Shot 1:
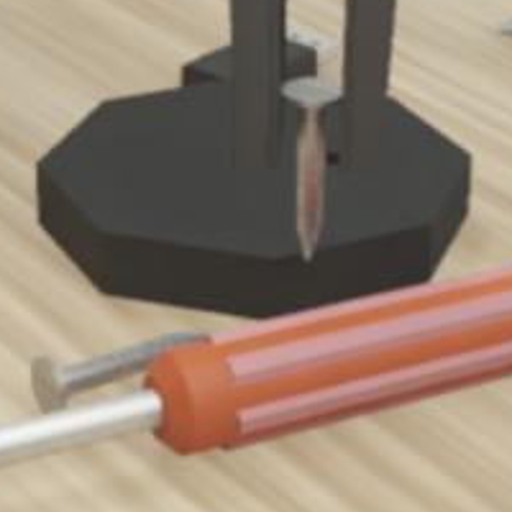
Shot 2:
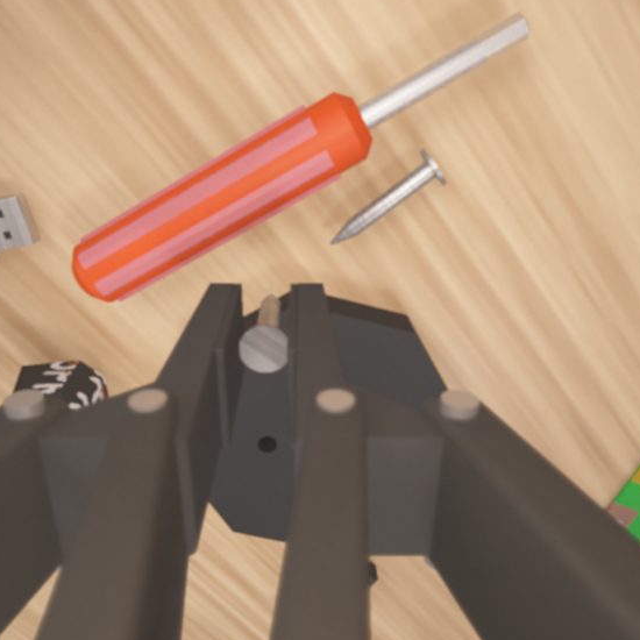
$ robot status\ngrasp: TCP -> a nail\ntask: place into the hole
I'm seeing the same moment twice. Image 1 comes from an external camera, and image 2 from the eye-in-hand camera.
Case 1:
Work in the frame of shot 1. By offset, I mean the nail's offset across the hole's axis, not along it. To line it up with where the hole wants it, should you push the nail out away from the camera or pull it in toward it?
Push out
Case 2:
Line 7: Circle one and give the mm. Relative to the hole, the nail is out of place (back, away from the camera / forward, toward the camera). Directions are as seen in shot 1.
Forward, toward the camera, 44.3 mm
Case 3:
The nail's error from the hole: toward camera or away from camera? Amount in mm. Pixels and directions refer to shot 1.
Toward camera, 44.3 mm.
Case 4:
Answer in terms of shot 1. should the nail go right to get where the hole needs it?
yes
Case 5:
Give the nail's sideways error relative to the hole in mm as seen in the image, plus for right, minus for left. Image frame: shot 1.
-3.7 mm
